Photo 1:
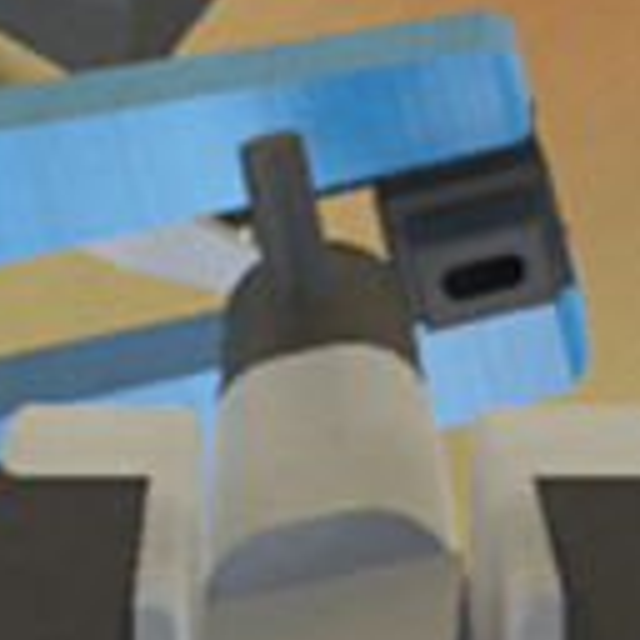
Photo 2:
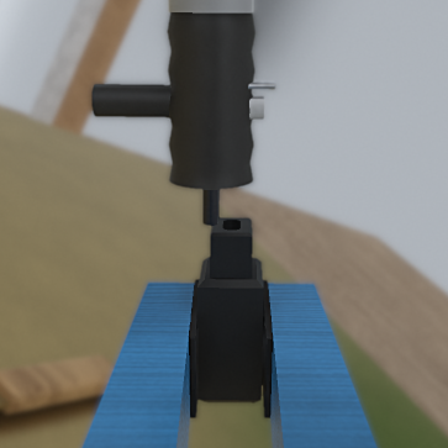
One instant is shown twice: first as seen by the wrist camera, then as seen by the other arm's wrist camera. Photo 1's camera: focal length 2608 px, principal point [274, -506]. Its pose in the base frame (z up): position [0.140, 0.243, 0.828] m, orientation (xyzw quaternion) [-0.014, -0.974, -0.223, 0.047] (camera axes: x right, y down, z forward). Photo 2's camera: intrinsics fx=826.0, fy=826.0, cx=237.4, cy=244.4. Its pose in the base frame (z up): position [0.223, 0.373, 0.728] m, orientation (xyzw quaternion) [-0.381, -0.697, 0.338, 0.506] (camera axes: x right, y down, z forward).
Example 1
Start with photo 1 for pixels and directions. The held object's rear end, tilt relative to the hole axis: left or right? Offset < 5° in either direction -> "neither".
neither
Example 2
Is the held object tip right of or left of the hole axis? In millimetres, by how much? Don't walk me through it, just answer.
10.8 mm left
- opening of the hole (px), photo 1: [484, 277]
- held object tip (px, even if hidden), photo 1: [316, 296]
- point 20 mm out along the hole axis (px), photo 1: [513, 385]
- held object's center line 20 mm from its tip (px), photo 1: [322, 410]
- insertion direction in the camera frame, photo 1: [0.00, -0.01, 1.00]
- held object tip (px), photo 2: [211, 220]
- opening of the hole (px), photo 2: [231, 224]
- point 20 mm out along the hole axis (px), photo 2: [233, 74]
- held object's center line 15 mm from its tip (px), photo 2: [211, 96]
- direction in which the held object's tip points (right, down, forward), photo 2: [-0.01, 0.96, 0.28]
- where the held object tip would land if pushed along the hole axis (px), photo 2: [211, 246]
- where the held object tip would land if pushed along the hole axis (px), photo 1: [315, 280]
